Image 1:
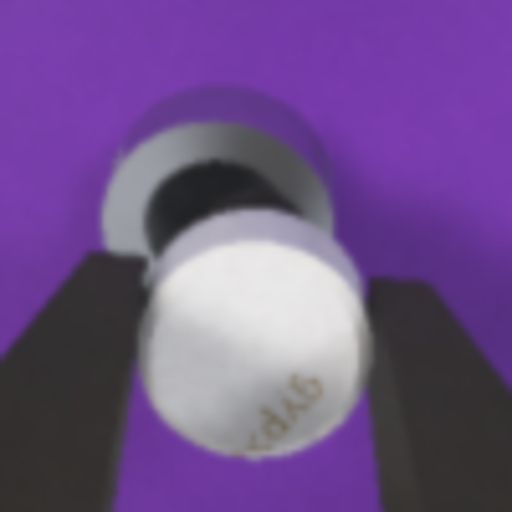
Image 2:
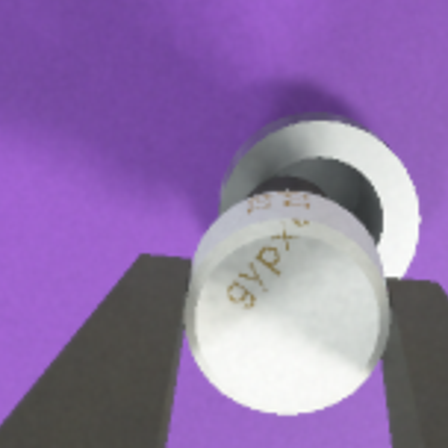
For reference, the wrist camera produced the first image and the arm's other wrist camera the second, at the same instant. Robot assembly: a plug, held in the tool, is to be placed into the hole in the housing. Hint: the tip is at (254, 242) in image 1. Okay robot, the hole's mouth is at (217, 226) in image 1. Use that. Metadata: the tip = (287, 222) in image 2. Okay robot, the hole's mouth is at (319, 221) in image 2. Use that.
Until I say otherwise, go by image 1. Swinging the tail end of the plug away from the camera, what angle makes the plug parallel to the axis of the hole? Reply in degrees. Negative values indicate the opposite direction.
8.6
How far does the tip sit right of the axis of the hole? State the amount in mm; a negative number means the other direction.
3
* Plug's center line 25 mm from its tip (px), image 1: (254, 353)
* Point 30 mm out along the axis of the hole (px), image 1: (191, 410)
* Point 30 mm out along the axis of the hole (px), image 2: (343, 285)
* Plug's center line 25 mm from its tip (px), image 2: (287, 317)
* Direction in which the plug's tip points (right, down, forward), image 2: [0.00, -0.17, 0.98]
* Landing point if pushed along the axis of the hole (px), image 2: (286, 218)
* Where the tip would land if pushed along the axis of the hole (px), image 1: (255, 230)
